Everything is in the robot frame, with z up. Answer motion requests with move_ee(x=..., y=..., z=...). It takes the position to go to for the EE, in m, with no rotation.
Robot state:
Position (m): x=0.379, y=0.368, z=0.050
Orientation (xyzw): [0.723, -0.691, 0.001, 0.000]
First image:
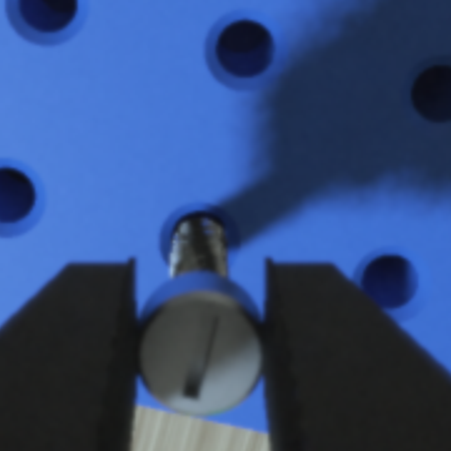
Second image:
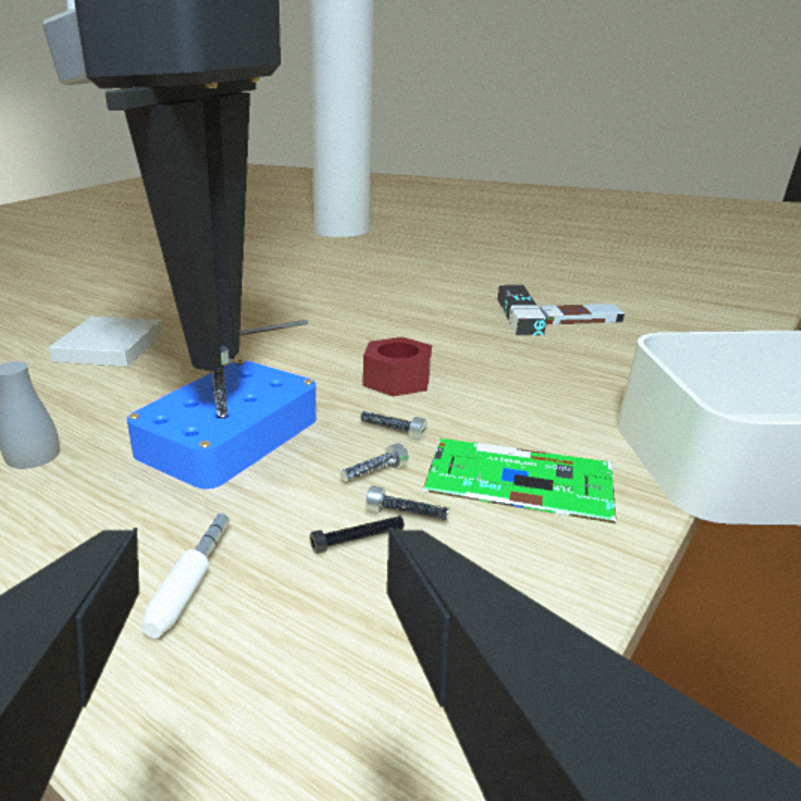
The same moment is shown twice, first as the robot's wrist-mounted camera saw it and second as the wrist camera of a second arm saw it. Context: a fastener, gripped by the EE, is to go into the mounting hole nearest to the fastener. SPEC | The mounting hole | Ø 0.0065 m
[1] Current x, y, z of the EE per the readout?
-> x=0.379, y=0.368, z=0.050
